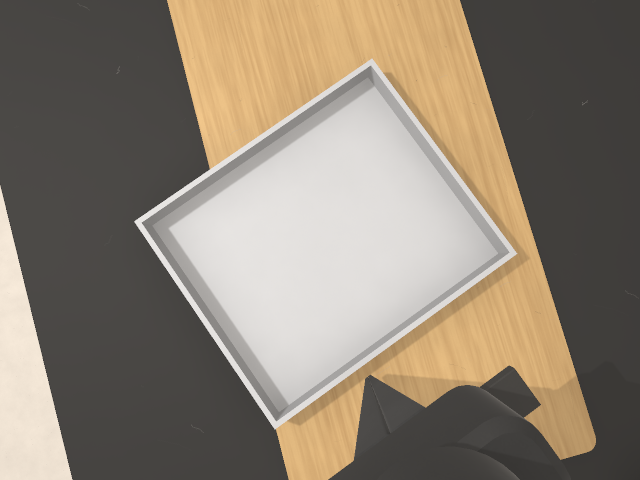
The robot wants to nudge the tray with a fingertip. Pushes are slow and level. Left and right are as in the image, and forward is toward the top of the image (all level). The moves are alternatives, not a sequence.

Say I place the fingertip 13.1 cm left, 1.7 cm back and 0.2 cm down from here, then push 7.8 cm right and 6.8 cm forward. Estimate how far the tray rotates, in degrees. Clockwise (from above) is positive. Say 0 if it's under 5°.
-6

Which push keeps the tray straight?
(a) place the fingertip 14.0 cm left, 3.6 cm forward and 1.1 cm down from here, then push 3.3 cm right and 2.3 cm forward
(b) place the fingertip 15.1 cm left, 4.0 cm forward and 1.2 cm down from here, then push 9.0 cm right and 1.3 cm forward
(a)

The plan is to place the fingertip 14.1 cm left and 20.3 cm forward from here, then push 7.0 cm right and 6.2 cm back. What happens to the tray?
It slides along with almost no turn.

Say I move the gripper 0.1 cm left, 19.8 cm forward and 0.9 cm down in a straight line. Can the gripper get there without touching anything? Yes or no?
No

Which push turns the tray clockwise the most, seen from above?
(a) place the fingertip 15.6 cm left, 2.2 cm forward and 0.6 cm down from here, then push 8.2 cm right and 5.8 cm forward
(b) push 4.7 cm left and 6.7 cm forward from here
(b)

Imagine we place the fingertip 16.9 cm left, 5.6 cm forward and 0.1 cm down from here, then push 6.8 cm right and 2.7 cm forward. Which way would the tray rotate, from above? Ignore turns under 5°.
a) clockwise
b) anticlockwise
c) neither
c

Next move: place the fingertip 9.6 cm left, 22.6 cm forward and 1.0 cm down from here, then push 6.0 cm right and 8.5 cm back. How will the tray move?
It slides, and turns clockwise by about 5° (seen from above).

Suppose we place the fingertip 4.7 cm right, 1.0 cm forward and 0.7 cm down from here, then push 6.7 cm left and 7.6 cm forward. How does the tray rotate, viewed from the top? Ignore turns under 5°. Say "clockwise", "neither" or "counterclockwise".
neither

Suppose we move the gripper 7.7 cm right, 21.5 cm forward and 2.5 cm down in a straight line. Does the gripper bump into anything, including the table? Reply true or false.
true

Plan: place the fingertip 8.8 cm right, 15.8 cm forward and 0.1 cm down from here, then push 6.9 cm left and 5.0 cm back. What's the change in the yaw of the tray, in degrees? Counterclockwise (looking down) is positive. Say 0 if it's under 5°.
-7
